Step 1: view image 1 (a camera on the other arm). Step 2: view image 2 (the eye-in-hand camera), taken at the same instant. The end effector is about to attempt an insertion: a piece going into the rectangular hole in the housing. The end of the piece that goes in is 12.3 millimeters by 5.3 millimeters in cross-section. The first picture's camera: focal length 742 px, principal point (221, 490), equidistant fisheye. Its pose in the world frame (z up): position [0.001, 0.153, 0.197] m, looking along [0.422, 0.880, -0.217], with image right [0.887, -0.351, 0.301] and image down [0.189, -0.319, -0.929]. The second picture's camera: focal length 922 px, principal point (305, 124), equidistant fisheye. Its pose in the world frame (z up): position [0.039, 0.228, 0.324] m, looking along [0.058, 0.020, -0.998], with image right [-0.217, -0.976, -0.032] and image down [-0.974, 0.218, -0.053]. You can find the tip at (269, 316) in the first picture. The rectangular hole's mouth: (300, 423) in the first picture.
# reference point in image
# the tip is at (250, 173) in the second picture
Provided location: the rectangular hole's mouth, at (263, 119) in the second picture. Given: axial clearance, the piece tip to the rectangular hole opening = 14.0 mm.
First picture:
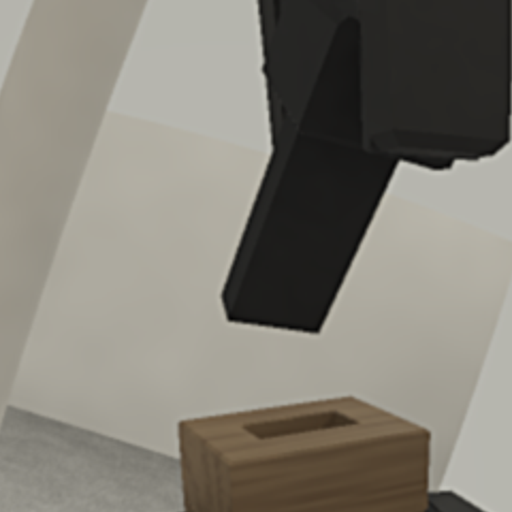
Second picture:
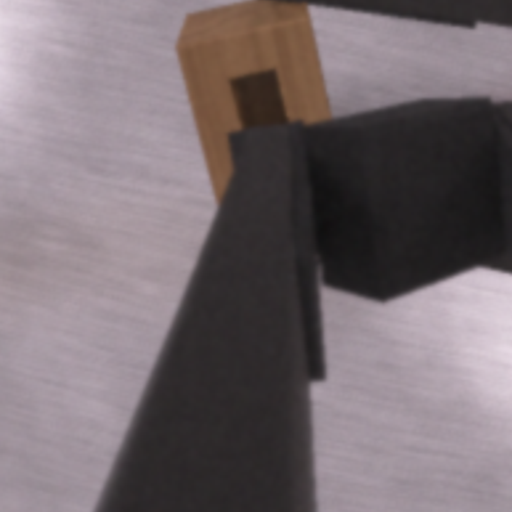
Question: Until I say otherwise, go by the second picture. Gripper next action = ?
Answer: Tilt the piece's tail end 29° left and 17° away from the camera, pivoting on its tip. Roll it 7° counterclockwise, as seen from its tail end. Move the piece 2 mm right and 3 mm towards the camera. Then push it straight in.

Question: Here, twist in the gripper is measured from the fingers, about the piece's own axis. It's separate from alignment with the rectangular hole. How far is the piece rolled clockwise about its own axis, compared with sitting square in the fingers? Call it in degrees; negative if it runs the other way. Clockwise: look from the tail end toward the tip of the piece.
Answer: -3

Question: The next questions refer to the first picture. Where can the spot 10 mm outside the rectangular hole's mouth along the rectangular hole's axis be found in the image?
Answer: (298, 348)

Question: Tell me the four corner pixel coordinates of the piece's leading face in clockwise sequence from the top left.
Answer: (219, 297), (308, 310), (318, 335), (226, 322)

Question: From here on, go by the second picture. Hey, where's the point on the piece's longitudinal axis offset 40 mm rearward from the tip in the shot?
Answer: (445, 197)

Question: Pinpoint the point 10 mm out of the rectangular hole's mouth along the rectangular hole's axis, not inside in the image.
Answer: (263, 141)

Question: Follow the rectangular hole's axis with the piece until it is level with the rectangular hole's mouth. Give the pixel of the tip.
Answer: (251, 139)

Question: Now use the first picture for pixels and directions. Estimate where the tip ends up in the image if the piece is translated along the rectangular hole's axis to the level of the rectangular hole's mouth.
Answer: (273, 422)

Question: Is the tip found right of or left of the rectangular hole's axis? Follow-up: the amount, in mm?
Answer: Left, 3 mm

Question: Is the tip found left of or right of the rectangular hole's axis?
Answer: Left
